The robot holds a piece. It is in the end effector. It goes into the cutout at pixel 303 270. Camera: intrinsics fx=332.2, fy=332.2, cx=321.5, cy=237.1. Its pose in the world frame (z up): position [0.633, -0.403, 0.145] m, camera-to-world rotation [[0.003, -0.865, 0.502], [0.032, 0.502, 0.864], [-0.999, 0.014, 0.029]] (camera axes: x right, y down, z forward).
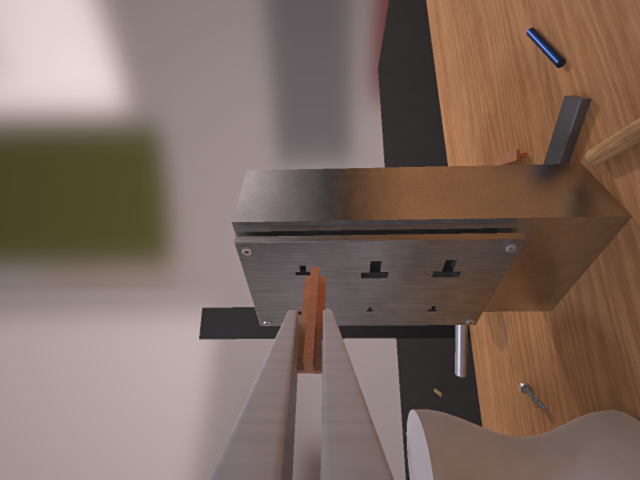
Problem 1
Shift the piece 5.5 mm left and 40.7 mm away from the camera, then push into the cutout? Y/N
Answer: Yes. It's already straight, so go ahead.
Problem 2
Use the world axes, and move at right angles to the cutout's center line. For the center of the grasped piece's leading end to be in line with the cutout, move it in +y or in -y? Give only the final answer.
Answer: +y
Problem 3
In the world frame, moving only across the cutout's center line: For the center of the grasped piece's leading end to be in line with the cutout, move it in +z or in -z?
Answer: +z
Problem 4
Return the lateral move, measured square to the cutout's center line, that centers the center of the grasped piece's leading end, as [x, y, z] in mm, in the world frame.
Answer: [-9.9, 38.8, 9.2]
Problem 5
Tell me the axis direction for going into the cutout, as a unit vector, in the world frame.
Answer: [0.97, 0.25, 0.00]
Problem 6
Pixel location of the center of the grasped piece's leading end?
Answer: (315, 273)
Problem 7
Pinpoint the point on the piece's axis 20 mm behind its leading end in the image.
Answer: (312, 322)
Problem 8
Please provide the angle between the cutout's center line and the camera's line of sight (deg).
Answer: 51
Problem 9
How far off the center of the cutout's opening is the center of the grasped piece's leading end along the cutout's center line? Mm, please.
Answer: 33.5 mm
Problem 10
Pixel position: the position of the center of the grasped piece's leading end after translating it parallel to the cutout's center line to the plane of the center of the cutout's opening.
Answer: (317, 213)
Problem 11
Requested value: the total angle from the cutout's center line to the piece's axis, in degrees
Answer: 2
